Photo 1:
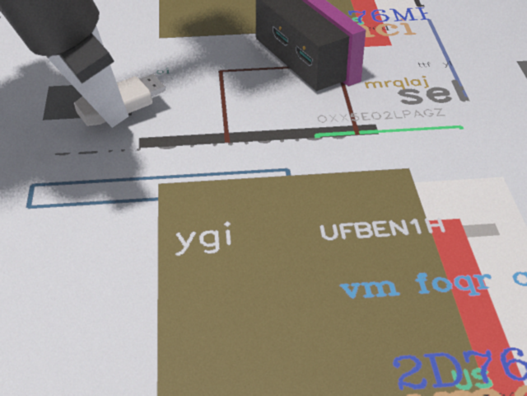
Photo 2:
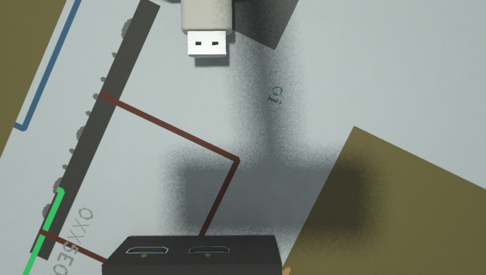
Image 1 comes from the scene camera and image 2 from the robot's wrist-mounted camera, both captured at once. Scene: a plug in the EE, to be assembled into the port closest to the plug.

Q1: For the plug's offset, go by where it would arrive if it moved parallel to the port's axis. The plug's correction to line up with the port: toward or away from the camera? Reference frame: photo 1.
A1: Toward
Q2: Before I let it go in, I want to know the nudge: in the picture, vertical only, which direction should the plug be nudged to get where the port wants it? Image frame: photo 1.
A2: Up
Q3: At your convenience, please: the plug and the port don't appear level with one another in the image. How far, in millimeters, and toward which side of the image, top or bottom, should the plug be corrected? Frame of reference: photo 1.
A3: Toward the top, 3.5 mm
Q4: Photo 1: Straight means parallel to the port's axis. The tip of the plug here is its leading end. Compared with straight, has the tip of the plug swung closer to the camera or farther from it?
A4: closer
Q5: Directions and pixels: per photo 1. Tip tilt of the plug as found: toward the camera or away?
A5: As found, the tip is tilted 2° toward the camera.
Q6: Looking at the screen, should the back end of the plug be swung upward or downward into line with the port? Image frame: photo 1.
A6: upward
